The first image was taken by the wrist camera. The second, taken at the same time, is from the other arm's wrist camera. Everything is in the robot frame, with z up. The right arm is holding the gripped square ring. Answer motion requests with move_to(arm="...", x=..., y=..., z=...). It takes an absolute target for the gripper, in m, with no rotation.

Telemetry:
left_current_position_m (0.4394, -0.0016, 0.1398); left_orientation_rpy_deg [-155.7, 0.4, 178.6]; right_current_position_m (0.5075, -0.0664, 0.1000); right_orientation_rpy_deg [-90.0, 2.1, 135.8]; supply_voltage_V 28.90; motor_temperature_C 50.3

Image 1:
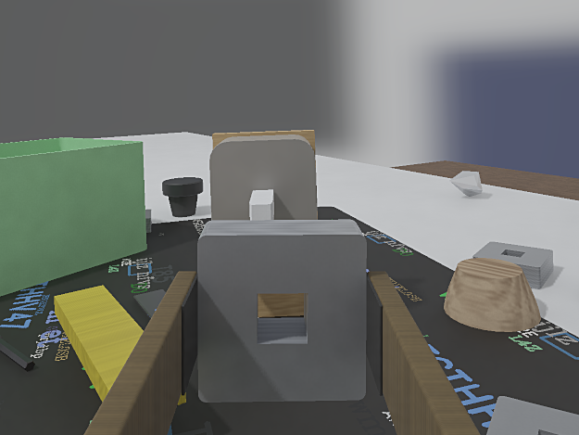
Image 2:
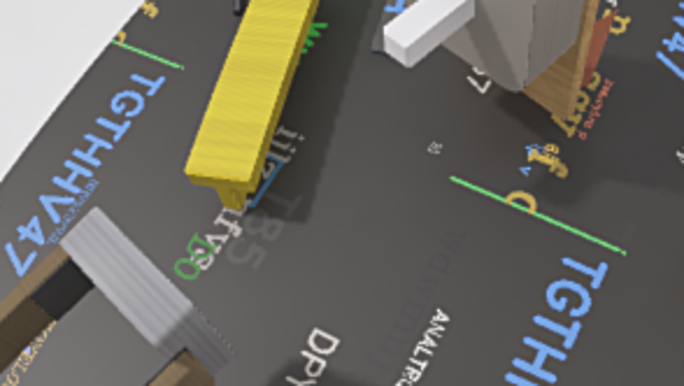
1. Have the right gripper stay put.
move_to(arm="right", x=0.5075, y=-0.0664, z=0.1000)
